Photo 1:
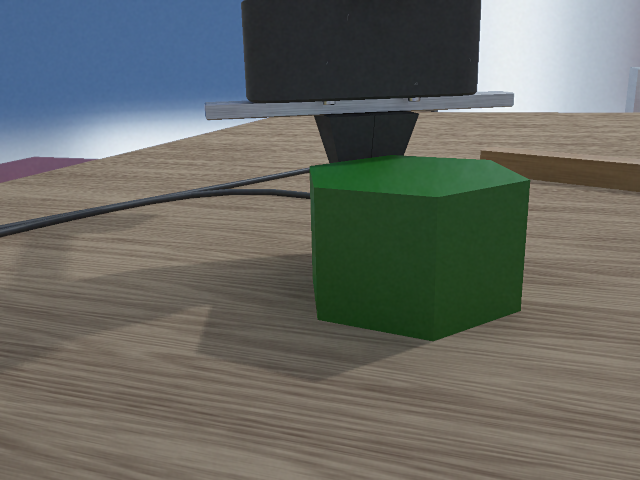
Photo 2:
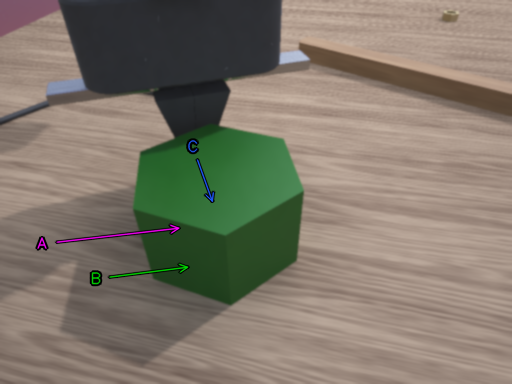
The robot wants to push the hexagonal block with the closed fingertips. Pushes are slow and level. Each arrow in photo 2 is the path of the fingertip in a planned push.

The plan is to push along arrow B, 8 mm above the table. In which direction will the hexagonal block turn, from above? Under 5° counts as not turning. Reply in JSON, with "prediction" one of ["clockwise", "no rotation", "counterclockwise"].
{"prediction": "counterclockwise"}
